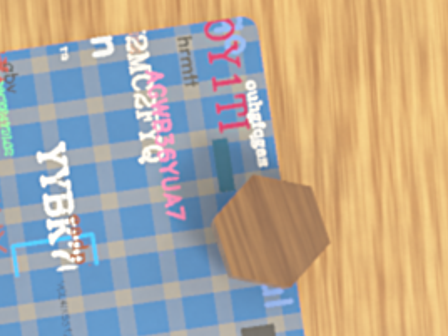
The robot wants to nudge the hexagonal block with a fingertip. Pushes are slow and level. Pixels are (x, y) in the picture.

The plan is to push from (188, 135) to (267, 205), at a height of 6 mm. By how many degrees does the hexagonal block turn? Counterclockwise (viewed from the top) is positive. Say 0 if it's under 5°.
-23
